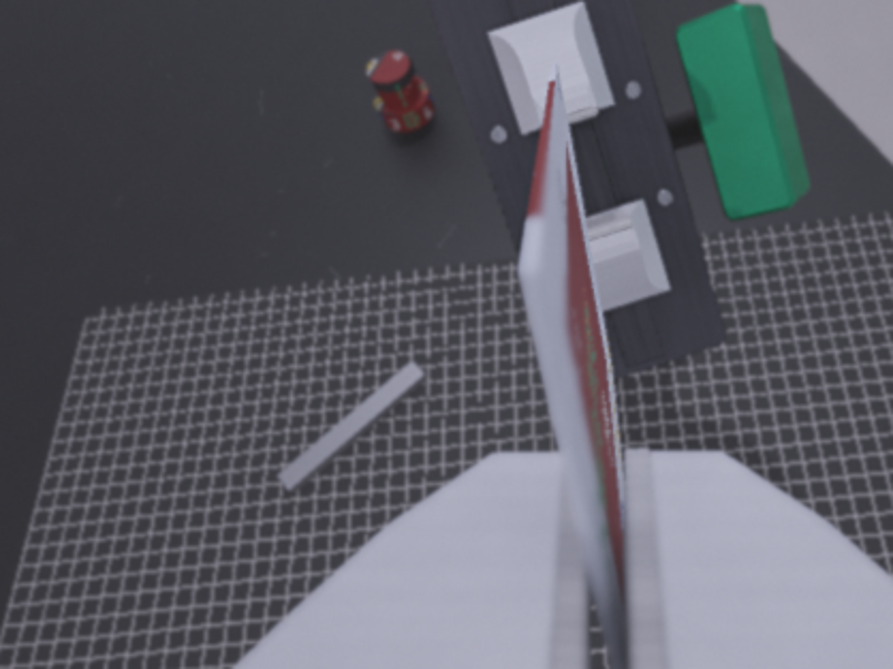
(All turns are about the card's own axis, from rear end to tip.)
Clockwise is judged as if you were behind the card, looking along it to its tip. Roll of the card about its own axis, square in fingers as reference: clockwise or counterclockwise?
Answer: Counterclockwise
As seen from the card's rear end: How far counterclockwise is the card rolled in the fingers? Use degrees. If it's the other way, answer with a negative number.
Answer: +9
